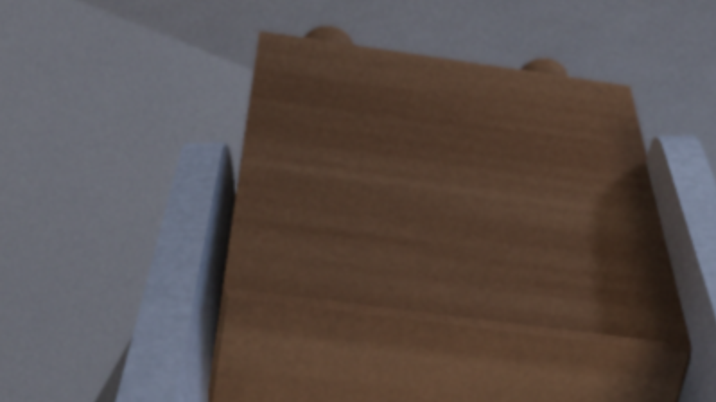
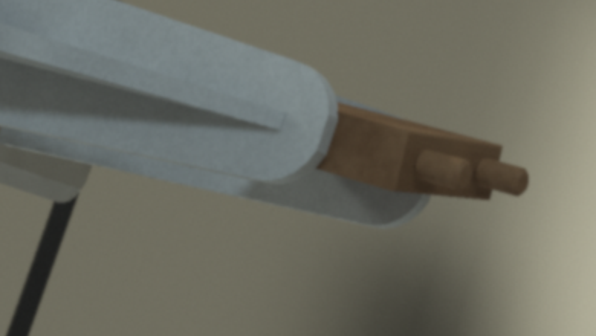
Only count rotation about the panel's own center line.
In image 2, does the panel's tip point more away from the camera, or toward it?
toward
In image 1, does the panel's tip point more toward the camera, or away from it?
away
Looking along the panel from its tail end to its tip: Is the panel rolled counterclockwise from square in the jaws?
no
